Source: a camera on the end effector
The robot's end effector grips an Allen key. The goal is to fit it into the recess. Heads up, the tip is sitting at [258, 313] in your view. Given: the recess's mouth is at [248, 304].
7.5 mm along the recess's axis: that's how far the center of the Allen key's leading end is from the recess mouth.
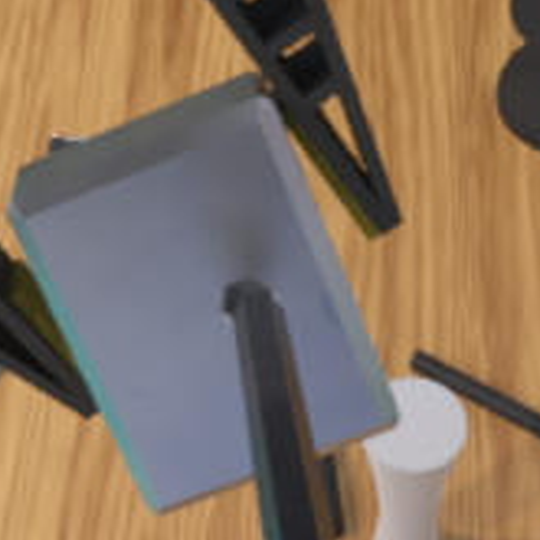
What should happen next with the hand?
Twist the Allen key 14° anticlockwise, as seen from its rear end. Move the Allen key 0.09 cm to the left and 0.17 cm away from the viewer. Then push it straight in.
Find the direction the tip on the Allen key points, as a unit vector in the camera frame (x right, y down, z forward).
[0.02, -0.35, 0.93]
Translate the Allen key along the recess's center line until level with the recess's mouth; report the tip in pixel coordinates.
[253, 289]
